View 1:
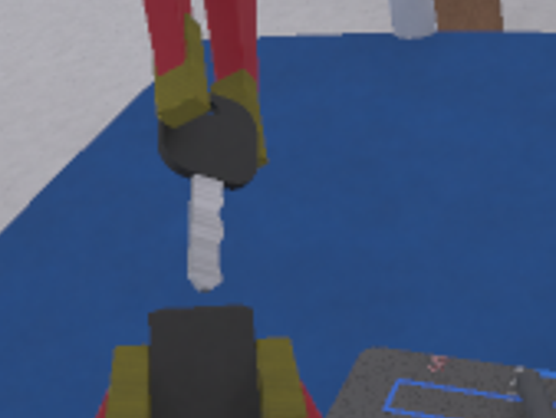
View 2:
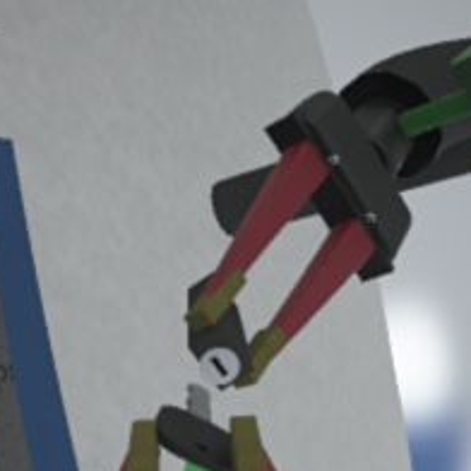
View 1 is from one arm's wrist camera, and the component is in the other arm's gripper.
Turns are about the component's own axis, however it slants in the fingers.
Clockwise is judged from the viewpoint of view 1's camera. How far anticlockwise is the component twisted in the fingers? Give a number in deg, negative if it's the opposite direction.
30

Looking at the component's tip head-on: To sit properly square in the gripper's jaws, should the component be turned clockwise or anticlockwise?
Clockwise
